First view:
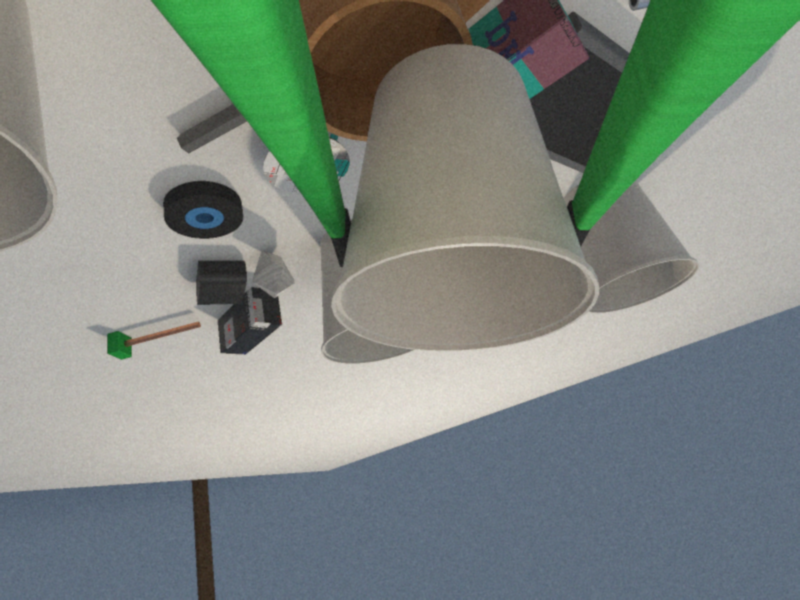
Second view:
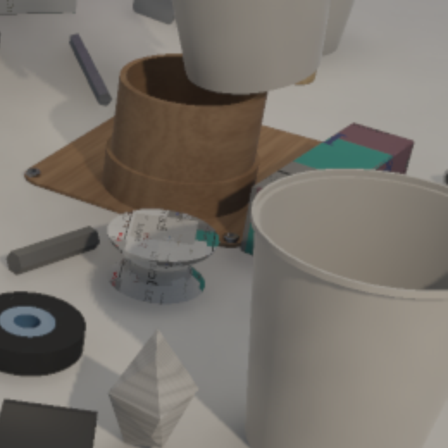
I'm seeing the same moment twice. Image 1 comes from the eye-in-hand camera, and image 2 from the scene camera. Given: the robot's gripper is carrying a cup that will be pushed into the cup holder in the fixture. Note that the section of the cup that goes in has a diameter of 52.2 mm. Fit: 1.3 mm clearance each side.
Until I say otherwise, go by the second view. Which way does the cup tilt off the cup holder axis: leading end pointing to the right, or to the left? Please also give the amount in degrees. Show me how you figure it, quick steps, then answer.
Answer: Leading end at [252, 64]
20 mm back along its center line: [251, 16]
If it were straight, that would be at [261, 14]
The difference has a component of 9.7 px to the left
At about 2.62 px/mm, that's 9.7 / 2.62 = 3.7 mm
Its rear end leans asin(3.7 / 20) = 11° that way, so its leading end points to the right
Final answer: right, 11 degrees
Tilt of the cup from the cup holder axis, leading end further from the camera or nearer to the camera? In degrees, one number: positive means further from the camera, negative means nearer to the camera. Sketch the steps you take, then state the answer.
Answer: If it were straight, the cup would be seen about 70° from end-on
It's seen about 66° from end-on
Its rear end leans 70 - 66 = 4° nearer to the camera, so its leading end points further from the camera
Final answer: 4
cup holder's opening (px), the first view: [386, 77]
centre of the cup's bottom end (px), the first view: [448, 108]
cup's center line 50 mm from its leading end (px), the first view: [457, 231]
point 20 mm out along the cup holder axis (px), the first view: [399, 122]
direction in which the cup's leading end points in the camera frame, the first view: [-0.01, -0.91, 0.41]
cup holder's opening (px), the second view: [193, 79]
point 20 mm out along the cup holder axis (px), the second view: [201, 31]
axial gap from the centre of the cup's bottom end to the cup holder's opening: 9.0 mm
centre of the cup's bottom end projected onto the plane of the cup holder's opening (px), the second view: [248, 85]
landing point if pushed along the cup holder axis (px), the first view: [442, 89]
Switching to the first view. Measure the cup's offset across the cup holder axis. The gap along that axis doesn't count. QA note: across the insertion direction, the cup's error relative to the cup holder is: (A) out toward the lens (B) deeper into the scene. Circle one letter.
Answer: B
